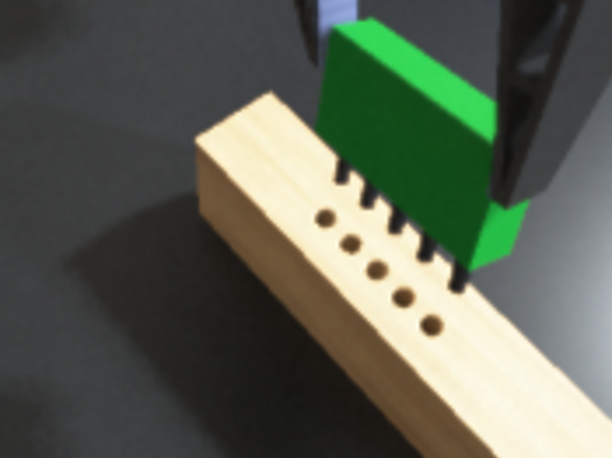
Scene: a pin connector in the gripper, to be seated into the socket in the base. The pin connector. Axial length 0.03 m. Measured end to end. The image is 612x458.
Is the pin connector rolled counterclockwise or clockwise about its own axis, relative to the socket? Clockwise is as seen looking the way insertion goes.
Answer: Clockwise
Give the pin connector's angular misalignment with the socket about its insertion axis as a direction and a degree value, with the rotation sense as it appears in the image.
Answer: clockwise 10 deg
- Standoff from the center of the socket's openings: 29.3 mm
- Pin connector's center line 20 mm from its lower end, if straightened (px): [417, 169]
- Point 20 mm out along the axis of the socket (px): [392, 223]
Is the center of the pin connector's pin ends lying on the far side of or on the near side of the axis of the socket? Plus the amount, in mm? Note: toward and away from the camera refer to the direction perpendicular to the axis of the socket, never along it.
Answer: 6.7 mm to the near side
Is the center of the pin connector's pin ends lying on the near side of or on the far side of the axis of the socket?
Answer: Near side
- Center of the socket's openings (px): [375, 269]
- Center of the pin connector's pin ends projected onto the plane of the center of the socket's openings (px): [369, 298]
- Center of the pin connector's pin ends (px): [394, 230]
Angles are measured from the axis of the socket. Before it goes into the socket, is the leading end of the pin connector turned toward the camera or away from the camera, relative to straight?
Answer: toward
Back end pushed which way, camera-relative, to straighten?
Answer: Toward the camera.
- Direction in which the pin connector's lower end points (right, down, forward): [-0.16, 0.82, 0.55]
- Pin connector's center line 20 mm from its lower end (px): [418, 134]
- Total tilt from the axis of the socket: 23 degrees
